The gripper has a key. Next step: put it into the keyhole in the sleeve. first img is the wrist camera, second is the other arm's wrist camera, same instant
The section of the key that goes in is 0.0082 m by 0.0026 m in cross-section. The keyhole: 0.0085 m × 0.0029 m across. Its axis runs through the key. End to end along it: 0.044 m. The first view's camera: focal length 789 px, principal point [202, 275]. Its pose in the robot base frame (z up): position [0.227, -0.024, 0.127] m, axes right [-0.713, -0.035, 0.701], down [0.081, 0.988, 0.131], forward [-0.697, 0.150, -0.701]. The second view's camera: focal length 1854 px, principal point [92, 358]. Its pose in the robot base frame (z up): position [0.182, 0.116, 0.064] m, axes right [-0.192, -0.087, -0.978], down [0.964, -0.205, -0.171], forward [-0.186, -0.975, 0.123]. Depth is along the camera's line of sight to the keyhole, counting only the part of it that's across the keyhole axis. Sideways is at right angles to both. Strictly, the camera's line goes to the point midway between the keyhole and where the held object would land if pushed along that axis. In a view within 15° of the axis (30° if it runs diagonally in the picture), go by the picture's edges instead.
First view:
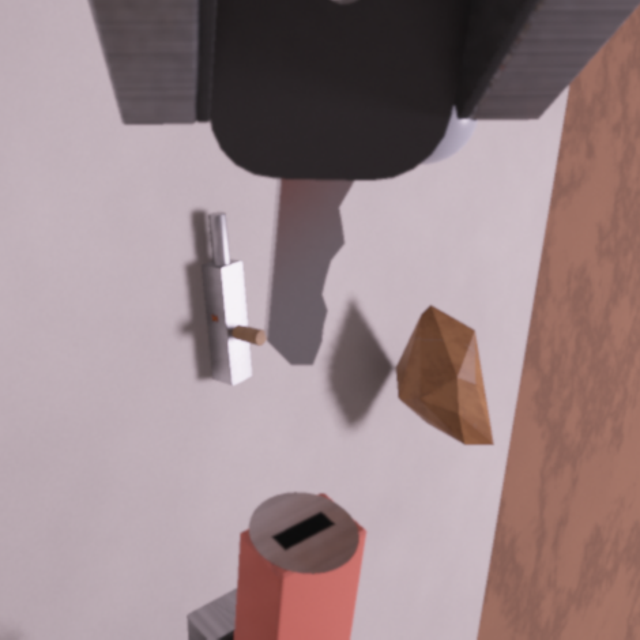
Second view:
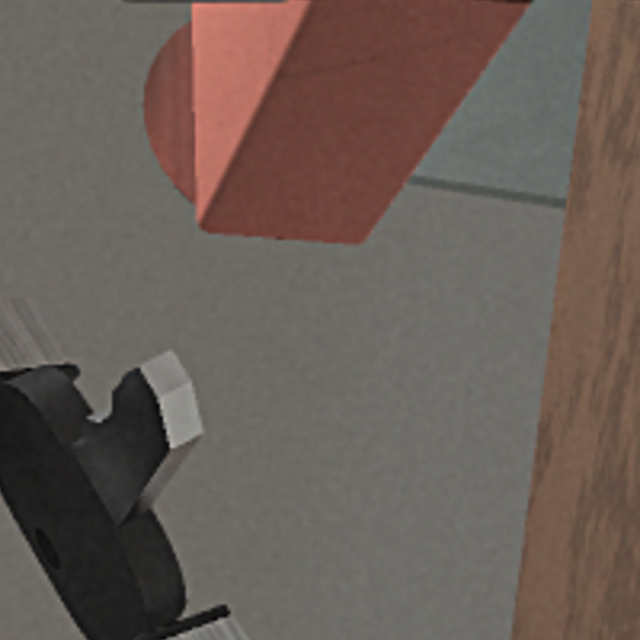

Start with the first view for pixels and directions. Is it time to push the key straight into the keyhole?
Not yet. Twist the key 31 deg anticlockwise, as seen from its tail end. Shift the key 2.3 mm to the right and 2.4 mm further from the camera. Then slide it straight in.
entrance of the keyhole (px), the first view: [303, 530]
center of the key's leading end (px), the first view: [300, 358]
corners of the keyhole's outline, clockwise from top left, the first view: [270, 536], [321, 511], [336, 524], [285, 551]
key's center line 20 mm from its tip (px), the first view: [318, 188]
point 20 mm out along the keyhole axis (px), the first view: [316, 404]
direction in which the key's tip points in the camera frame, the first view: [-0.04, 0.89, 0.45]
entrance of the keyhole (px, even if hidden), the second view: [275, 118]
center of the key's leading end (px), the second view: [164, 373]
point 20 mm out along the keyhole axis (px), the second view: [191, 278]
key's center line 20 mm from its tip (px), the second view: [108, 467]
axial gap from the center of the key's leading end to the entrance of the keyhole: 27.6 mm
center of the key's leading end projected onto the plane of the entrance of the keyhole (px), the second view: [276, 174]
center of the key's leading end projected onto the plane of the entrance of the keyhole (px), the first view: [284, 541]

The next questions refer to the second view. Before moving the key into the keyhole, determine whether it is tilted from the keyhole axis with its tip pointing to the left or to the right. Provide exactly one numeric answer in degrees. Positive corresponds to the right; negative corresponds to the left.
1
